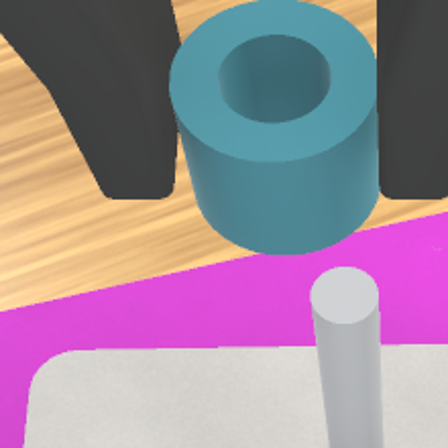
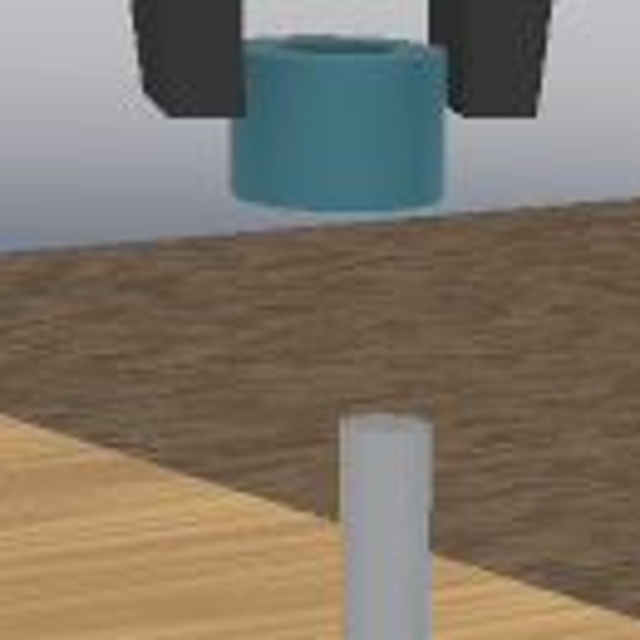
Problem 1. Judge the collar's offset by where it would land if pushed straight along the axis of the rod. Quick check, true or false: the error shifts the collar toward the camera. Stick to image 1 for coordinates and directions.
True
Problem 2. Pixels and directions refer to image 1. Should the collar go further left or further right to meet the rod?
right
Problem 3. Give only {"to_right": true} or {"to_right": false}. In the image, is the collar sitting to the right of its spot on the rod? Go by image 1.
{"to_right": false}
